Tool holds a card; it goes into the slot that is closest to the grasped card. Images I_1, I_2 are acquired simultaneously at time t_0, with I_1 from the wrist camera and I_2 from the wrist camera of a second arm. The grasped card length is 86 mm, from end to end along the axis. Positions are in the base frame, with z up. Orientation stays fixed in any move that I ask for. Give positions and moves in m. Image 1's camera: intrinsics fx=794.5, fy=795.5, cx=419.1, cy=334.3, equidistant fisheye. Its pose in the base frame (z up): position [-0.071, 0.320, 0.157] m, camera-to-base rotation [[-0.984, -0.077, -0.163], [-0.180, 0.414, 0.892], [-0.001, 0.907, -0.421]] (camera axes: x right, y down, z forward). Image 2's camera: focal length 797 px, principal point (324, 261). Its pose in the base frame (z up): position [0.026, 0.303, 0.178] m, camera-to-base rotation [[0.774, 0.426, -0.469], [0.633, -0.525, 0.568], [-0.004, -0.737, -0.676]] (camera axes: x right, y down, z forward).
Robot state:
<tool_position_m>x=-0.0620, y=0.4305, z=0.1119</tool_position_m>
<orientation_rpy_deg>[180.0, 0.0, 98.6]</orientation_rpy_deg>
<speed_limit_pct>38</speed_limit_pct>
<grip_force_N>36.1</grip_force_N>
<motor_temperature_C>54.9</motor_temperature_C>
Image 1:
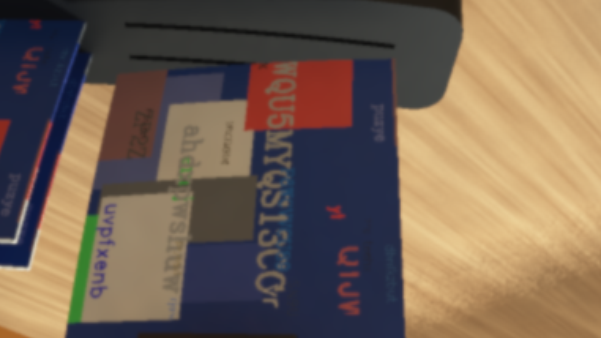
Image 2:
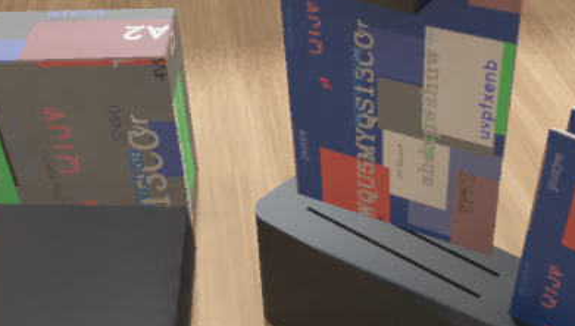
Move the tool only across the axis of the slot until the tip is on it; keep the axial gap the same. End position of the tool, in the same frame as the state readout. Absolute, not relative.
x=-0.0619, y=0.4305, z=0.1119

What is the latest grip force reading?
36.1 N

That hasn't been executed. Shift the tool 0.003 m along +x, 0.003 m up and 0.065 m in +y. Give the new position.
x=-0.0590, y=0.4955, z=0.1149
